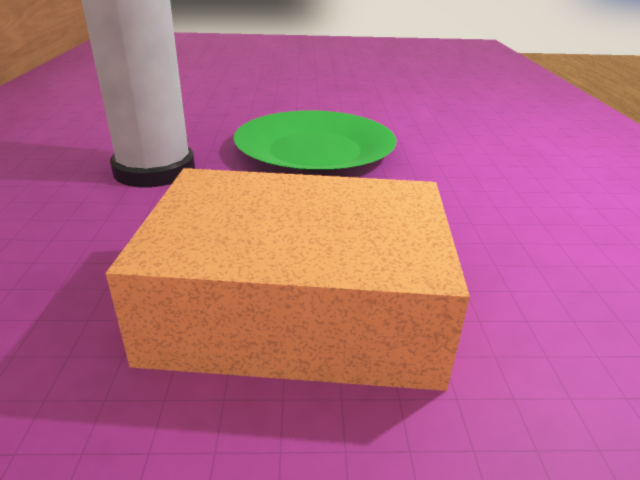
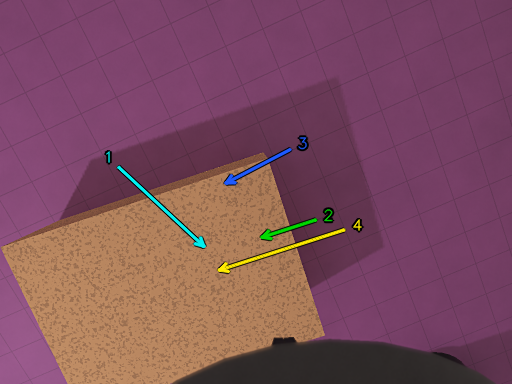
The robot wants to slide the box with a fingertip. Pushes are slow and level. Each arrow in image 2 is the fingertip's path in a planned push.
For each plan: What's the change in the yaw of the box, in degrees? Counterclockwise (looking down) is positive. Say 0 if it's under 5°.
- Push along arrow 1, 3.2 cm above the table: -24
